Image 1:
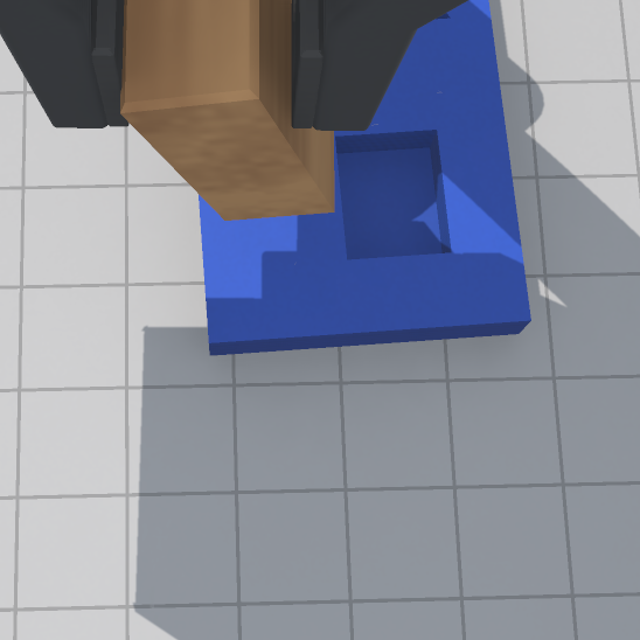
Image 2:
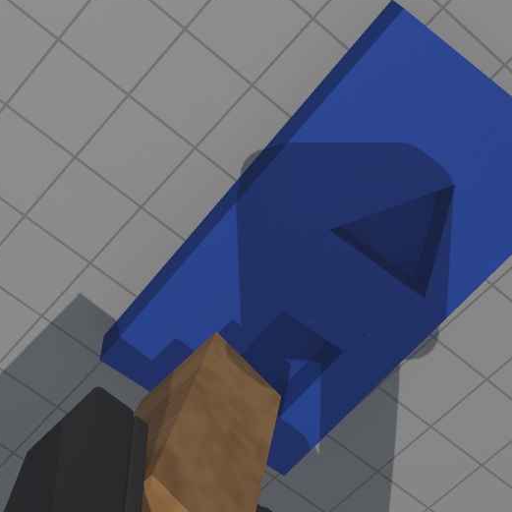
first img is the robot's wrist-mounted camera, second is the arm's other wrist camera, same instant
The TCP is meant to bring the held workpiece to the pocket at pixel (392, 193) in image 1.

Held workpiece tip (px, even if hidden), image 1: x=280, y=150
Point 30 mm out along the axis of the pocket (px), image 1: x=424, y=102
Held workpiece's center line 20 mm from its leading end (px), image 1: x=236, y=87
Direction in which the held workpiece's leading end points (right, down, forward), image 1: [0.26, 0.20, 0.94]
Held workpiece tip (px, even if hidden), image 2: x=210, y=395
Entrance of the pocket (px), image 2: x=281, y=364
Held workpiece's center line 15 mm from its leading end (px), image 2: x=188, y=451
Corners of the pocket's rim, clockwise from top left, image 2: x=282, y=310, x=344, y=351, x=279, y=416, x=219, y=377
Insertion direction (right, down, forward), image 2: [0.01, -0.34, 0.94]
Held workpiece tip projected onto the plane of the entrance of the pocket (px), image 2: x=207, y=320
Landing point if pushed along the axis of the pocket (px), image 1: x=274, y=207
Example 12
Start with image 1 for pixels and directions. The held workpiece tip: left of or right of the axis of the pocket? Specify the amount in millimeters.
15.4 mm left
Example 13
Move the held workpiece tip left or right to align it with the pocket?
Right
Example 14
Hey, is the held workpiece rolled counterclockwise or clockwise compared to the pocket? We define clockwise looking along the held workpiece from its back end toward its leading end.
Clockwise
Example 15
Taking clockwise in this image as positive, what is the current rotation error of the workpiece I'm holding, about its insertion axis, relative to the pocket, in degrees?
+5°
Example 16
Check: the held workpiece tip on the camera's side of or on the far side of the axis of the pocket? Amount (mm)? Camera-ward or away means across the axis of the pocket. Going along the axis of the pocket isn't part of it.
5.6 mm to the camera's side
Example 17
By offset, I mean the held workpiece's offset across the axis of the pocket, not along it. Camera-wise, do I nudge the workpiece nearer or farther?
farther
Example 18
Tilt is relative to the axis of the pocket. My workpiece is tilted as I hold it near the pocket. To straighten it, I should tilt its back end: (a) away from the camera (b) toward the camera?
a
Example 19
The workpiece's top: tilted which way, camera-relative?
Toward the camera.
